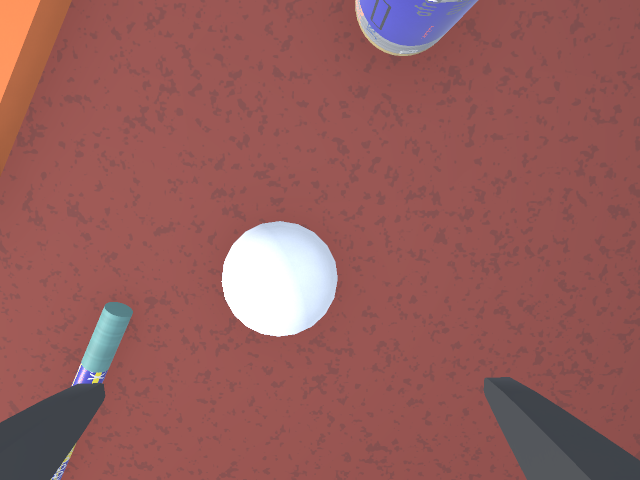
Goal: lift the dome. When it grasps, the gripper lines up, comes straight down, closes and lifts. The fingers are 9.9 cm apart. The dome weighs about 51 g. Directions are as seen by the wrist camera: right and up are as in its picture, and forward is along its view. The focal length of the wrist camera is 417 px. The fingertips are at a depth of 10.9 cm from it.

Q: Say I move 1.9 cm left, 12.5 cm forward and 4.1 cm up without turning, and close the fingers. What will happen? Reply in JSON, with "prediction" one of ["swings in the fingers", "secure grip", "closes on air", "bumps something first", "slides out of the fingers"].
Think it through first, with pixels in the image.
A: Open fingertips: [185, 236] and [361, 232]
Their height above the table: 1.3 cm
Way in: clear.
The fingers overlap it by 0.8 cm from their tips.
They meet a corner or a slope.
That's too steep for friction to hold.
Answer: {"prediction": "slides out of the fingers"}

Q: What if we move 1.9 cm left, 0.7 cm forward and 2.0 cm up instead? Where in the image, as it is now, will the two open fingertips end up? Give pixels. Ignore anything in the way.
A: [48, 310] and [404, 303]

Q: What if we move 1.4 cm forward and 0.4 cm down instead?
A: [128, 388] and [465, 383]

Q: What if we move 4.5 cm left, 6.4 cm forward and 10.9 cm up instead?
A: [76, 73] and [313, 67]

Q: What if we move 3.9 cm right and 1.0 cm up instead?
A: [251, 352] and [633, 346]

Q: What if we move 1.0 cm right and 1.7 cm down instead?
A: [142, 455] and [522, 451]
